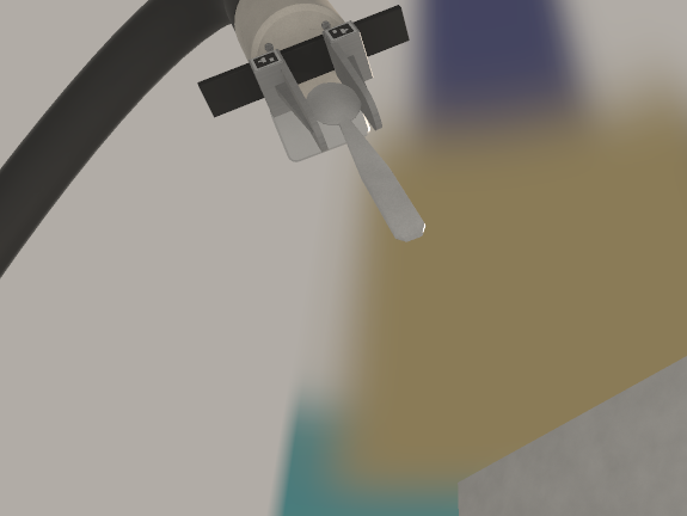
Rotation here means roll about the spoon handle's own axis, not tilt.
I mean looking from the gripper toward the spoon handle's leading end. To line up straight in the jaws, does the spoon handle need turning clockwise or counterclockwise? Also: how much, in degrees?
Clockwise, 5 degrees

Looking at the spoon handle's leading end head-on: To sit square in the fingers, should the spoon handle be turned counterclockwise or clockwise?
Counterclockwise
